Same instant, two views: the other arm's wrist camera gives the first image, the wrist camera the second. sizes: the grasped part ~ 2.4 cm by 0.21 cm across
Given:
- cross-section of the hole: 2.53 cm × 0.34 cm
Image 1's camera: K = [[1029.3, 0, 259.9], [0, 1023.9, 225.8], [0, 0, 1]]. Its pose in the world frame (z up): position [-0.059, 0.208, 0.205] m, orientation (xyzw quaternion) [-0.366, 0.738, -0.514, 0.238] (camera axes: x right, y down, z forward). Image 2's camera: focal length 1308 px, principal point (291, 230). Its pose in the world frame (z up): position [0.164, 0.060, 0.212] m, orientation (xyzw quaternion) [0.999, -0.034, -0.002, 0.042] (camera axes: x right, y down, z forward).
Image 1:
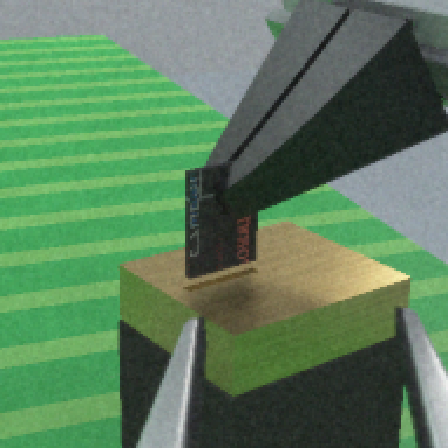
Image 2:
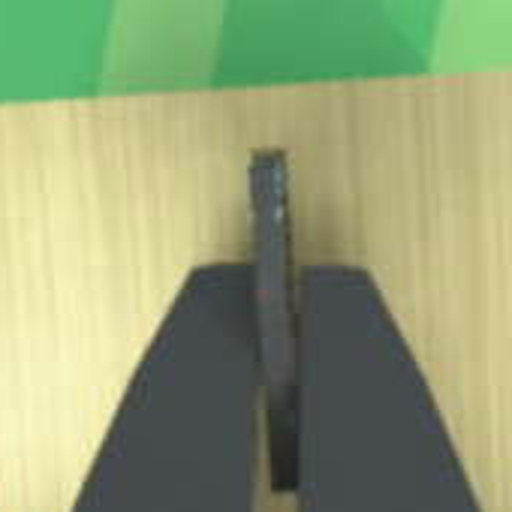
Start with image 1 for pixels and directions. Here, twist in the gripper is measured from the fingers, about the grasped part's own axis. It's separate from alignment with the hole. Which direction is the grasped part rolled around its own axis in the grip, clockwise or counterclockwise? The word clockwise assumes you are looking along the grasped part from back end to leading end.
counterclockwise
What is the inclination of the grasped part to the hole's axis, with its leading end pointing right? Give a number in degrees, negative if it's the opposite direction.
0
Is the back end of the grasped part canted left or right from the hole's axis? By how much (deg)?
0°
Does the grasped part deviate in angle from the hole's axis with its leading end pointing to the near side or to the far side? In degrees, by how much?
0°
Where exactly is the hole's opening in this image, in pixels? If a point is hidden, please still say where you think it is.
(222, 279)
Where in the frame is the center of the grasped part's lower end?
(221, 268)
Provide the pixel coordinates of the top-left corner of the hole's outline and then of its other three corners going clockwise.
(182, 287), (252, 267), (260, 271), (189, 291)
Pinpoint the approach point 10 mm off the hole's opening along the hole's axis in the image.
(222, 247)
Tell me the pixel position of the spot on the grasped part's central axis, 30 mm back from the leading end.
(222, 170)
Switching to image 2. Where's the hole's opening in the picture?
(276, 275)
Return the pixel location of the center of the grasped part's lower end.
(278, 279)
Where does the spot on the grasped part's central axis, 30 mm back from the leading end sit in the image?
(273, 327)
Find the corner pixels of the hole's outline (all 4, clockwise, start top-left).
(250, 149), (285, 146), (302, 399), (268, 402)
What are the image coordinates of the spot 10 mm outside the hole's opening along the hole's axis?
(275, 288)
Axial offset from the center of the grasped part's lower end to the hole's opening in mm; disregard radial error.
3.3 mm
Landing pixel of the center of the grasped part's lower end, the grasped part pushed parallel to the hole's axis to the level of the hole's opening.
(278, 275)
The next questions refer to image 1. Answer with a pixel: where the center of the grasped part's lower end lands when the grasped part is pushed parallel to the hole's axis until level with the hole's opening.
(221, 279)
